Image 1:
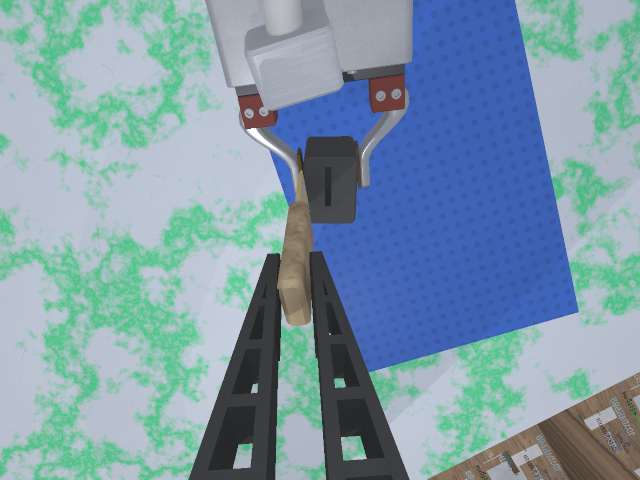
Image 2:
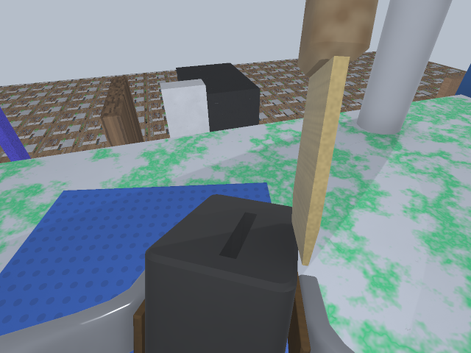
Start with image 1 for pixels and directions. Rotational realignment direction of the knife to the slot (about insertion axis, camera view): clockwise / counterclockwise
clockwise
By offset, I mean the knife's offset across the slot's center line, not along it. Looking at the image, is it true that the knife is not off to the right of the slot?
Yes
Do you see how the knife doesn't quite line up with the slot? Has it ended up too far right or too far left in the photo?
It's ended up too far left.
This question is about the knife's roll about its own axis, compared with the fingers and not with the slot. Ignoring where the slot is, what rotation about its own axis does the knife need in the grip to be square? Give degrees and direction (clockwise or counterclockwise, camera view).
8° clockwise
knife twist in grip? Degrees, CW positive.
-8°
